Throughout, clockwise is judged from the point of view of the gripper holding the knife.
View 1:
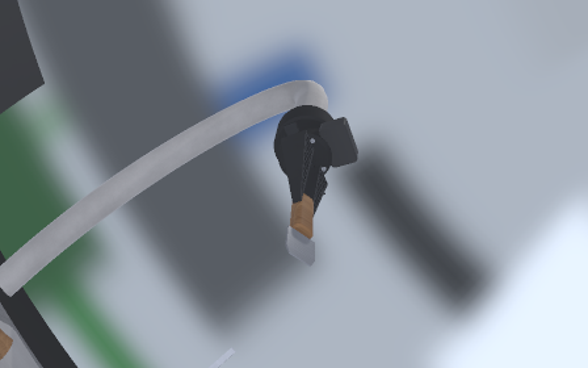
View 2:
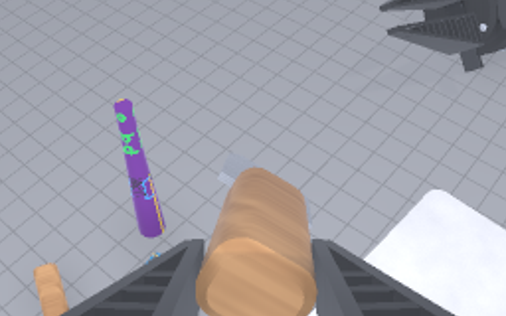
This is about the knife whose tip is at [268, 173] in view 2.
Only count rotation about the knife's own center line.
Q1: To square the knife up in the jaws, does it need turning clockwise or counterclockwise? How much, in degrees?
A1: Counterclockwise, 31°
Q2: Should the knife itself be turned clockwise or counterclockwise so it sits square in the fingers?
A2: Counterclockwise
